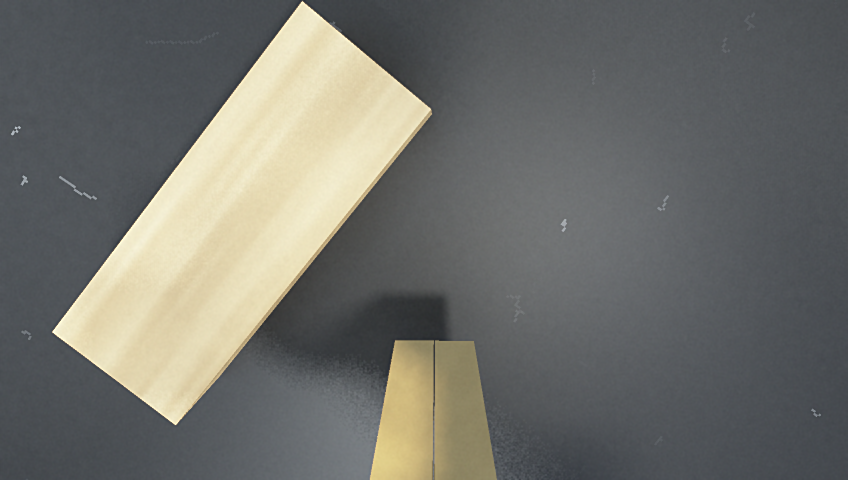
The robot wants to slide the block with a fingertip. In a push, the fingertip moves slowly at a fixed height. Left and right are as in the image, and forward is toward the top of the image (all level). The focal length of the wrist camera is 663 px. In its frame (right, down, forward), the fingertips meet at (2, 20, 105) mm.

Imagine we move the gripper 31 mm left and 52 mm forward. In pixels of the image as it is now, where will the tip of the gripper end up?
(226, 24)

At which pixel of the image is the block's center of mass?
(254, 215)

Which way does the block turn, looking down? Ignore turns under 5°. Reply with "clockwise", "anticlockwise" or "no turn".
anticlockwise

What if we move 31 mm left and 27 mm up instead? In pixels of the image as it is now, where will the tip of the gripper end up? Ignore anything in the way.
(174, 443)
